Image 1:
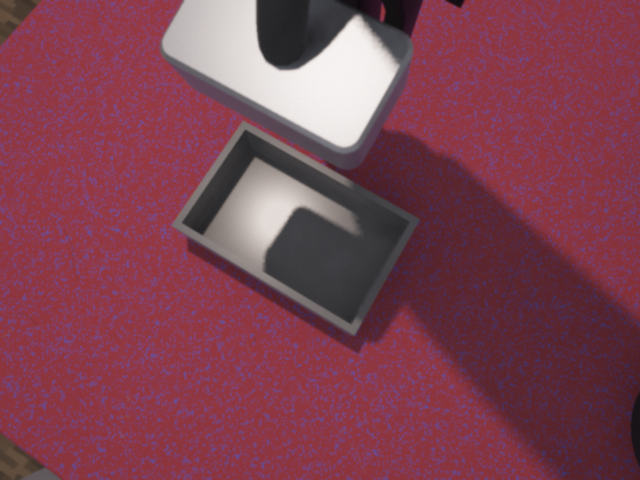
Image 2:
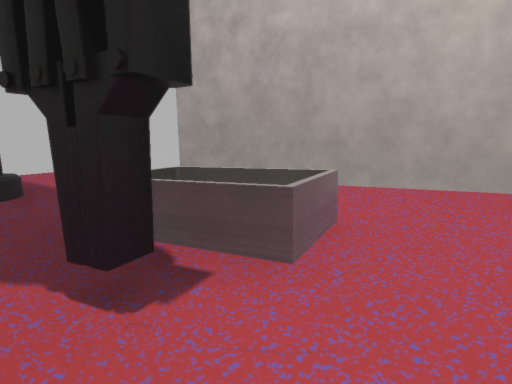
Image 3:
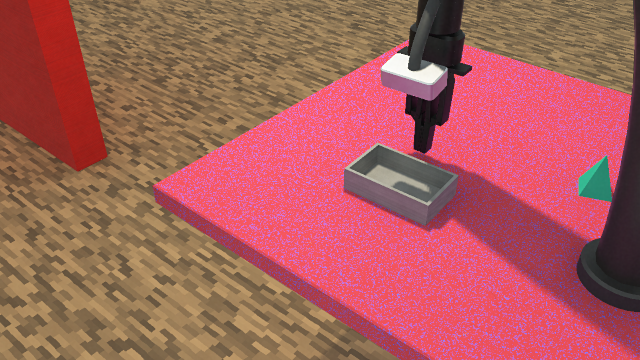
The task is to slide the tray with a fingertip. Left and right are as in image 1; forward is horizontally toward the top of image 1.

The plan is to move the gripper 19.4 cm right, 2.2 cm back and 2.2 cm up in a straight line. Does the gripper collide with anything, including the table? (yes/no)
no
